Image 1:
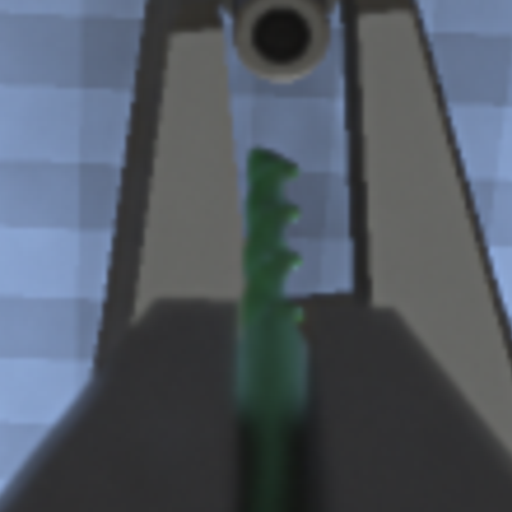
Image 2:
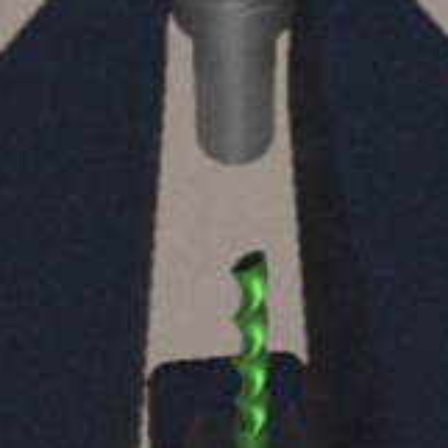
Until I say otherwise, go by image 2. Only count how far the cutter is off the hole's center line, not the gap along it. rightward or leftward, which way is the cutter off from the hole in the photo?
rightward
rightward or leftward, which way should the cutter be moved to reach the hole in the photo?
leftward
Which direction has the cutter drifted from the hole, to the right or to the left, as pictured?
It has drifted to the right.
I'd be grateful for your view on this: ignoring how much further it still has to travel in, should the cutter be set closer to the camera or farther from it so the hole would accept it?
farther
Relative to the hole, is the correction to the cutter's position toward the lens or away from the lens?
Away from the lens
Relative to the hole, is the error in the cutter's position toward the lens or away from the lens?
Toward the lens
